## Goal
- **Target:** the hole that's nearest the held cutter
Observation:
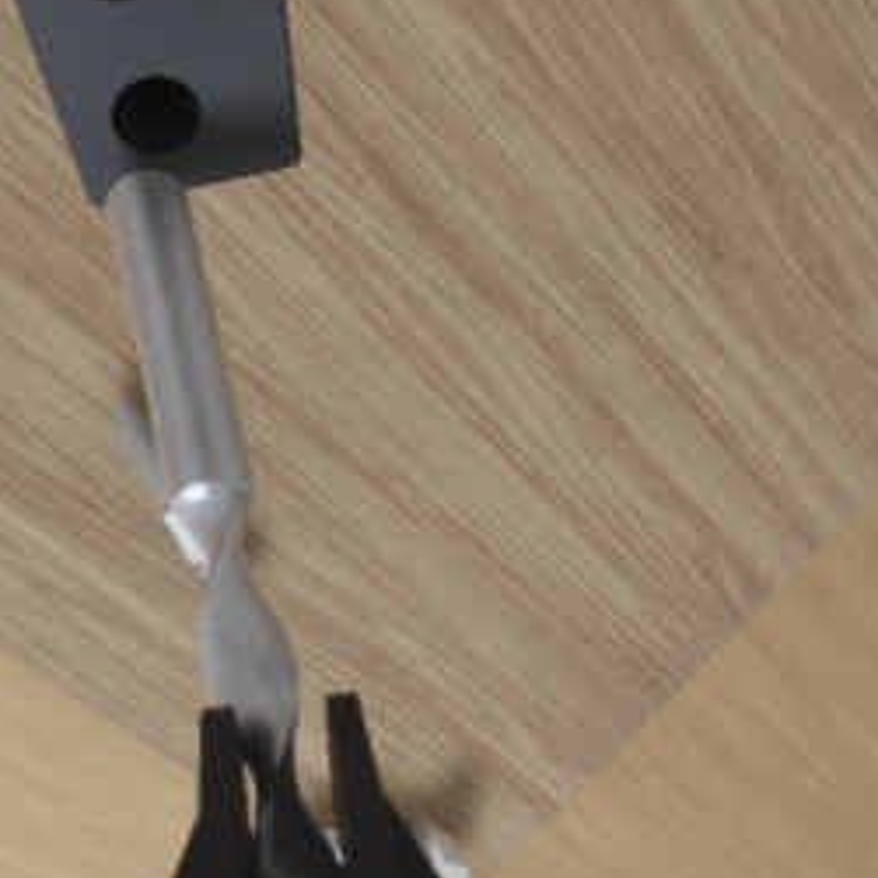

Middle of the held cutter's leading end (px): (146, 193)
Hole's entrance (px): (156, 116)
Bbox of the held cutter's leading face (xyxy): [113, 169, 178, 216]
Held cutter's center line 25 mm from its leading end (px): (182, 359)
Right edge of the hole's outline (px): (201, 110)
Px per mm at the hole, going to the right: 7.9
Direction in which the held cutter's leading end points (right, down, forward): [-0.23, -0.94, 0.26]
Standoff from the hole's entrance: 6 mm
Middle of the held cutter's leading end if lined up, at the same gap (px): (163, 153)
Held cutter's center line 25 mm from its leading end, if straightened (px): (173, 347)
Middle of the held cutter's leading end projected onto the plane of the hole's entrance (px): (139, 157)

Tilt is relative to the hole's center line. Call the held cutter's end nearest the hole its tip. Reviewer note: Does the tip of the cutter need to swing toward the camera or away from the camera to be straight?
The tip needs to swing 6.3° away from the camera.

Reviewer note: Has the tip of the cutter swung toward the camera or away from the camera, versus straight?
The tip has swung 6.3° toward the camera.

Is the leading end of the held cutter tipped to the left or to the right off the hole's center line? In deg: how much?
1.9 degrees left

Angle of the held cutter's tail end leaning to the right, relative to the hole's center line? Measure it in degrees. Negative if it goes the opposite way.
1.9

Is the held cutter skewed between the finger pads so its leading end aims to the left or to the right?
Left

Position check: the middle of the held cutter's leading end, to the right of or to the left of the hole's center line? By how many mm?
3 mm left

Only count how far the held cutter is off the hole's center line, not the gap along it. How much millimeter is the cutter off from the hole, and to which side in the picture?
3 mm to the left

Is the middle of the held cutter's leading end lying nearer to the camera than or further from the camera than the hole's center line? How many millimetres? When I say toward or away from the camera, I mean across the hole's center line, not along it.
6 mm further

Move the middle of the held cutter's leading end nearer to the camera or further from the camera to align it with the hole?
Nearer
